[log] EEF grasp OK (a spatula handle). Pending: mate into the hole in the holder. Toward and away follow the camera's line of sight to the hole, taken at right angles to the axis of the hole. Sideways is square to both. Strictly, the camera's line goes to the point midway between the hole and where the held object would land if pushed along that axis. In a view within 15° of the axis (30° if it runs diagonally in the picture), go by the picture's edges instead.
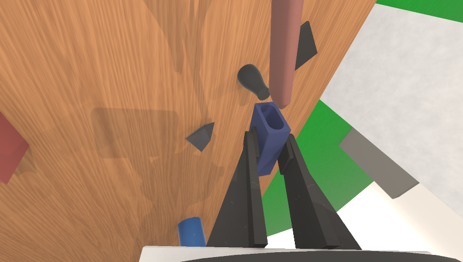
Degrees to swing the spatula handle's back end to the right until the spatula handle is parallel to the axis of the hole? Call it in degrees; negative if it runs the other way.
11.7

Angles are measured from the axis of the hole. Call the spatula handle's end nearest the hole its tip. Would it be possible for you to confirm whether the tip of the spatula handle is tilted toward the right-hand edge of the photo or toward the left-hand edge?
It is tilted toward the right-hand edge.

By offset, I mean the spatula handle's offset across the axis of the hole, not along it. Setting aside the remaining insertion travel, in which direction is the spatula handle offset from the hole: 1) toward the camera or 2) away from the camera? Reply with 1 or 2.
2

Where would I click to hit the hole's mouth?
[271, 116]

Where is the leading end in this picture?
[278, 103]

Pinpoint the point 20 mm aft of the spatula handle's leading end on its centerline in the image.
[281, 58]

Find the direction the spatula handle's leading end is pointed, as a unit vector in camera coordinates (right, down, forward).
[0.11, 0.72, 0.69]

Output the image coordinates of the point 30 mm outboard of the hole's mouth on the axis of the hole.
[293, 51]

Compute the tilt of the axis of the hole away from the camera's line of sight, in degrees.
49.2 deg

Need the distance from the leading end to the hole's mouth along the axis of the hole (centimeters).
0.6 cm

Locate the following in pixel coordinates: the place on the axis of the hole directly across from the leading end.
[275, 105]

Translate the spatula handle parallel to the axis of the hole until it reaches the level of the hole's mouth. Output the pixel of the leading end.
[274, 114]

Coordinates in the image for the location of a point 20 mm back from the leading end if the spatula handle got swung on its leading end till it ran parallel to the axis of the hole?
[293, 59]
